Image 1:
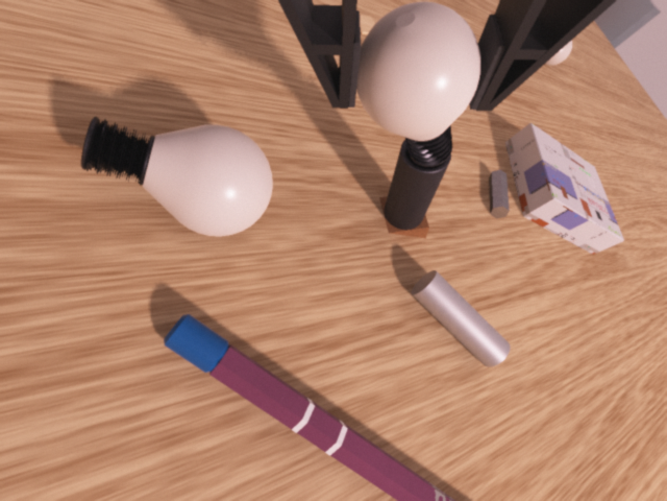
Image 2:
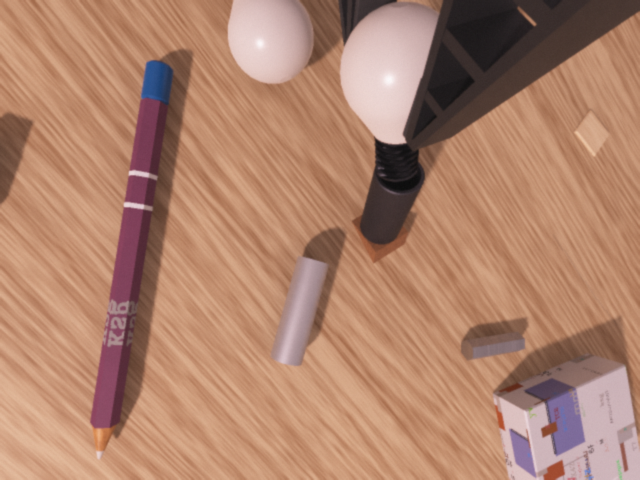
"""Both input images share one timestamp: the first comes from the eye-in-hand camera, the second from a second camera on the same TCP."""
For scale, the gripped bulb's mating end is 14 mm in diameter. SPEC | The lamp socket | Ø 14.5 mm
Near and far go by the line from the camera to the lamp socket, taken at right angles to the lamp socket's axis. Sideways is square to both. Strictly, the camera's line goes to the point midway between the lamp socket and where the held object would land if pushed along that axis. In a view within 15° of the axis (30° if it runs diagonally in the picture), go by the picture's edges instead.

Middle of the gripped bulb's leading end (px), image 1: [431, 150]
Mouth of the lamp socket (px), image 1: [426, 151]
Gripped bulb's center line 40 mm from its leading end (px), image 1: [410, 47]
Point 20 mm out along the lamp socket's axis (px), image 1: [442, 106]
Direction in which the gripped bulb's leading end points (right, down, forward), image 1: [0.33, 0.39, 0.86]
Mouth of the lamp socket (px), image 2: [399, 172]
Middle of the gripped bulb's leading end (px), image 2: [396, 169]
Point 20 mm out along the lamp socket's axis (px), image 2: [414, 131]
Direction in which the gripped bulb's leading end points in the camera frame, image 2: [0.13, 0.69, 0.71]
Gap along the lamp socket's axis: 0.36 cm
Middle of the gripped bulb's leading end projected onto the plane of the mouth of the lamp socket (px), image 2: [394, 175]
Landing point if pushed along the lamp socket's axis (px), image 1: [428, 157]
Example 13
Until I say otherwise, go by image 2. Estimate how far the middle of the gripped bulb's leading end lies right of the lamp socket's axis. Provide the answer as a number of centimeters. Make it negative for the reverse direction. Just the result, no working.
-0.14
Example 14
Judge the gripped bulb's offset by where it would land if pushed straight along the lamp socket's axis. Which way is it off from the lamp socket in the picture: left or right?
Left
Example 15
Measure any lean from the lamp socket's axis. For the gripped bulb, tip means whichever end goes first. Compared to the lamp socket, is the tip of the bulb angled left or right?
Right.
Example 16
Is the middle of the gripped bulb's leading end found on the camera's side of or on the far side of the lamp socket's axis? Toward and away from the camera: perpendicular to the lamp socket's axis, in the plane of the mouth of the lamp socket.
Camera's side
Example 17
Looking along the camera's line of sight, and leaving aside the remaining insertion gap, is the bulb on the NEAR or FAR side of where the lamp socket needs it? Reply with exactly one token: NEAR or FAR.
NEAR
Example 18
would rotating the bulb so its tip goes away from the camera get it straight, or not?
yes
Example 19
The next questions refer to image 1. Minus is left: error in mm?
1.4 mm
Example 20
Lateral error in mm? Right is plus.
1.4 mm
